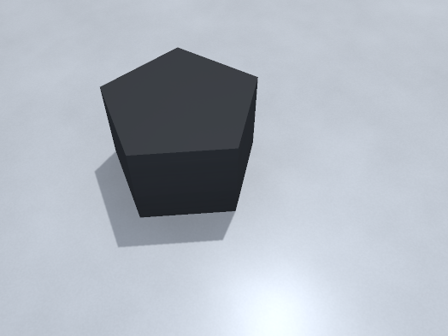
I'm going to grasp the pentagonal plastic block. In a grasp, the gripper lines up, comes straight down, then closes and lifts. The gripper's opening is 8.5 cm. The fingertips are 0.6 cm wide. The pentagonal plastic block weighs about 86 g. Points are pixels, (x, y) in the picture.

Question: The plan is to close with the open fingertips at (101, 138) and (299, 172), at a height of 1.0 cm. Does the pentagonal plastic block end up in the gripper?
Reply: Yes.
